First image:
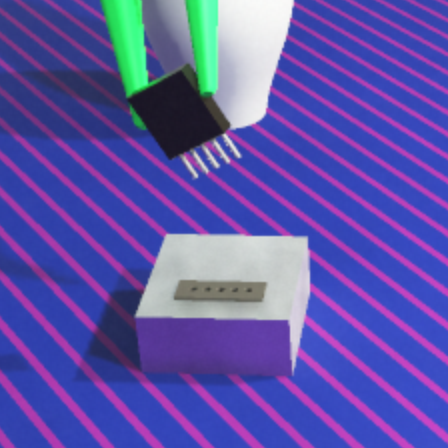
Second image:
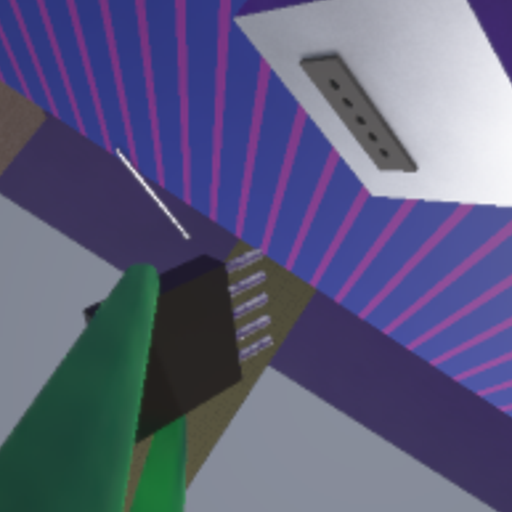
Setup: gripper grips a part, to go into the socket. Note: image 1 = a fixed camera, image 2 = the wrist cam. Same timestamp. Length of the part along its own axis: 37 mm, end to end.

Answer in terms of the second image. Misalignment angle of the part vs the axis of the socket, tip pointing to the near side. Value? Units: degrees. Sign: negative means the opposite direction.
-22
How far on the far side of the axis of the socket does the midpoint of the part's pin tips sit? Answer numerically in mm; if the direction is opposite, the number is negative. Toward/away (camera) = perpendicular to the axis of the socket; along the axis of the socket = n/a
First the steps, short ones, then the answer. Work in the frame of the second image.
The second image: tip at (264, 297), socket at (359, 120)
The first image: tip at (217, 167), socket at (220, 289)
Let g be the gap along the axis, d the offset away from the second image's camera, and s the offset to the right in the second image
s ≈ 4.3 mm
In the second image it looks 38.9 mm out along the axis: 0.88 g + 0.48 d - 0.01 s = 38.9
In the first image it looks 42.9 mm out along the axis: 0.86 g - 0.47 d + 0.18 s = 42.9
Solving: g = 46.6 mm, d = -4.3 mm
Final answer: -4.3
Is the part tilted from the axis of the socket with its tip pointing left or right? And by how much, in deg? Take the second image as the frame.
23° right
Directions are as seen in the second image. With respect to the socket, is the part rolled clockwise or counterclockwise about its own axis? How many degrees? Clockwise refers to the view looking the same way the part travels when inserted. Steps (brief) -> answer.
Across its tip, its midline runs from (259, 248) to (269, 343)
Matched to the socket, that would run from (249, 245) to (279, 346)
So it's rolled about 15° clockwise
Final answer: 15° clockwise
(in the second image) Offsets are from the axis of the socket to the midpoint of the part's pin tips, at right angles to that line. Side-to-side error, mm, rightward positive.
4.3 mm
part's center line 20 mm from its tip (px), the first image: (184, 120)
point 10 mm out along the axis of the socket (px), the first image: (218, 265)
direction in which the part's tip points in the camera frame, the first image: [0.52, 0.76, 0.40]
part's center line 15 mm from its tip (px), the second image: (206, 328)
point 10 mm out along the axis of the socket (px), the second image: (336, 154)
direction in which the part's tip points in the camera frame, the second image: [0.65, -0.46, 0.60]
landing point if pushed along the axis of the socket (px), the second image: (380, 124)
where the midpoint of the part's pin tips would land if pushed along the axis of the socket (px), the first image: (226, 281)
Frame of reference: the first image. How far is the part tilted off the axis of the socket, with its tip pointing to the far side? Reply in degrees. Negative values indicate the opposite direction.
-12
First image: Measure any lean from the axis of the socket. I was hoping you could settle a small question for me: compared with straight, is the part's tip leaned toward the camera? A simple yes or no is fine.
Yes
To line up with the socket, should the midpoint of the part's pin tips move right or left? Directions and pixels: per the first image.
left
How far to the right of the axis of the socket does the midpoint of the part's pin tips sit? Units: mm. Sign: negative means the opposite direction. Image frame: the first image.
2.5
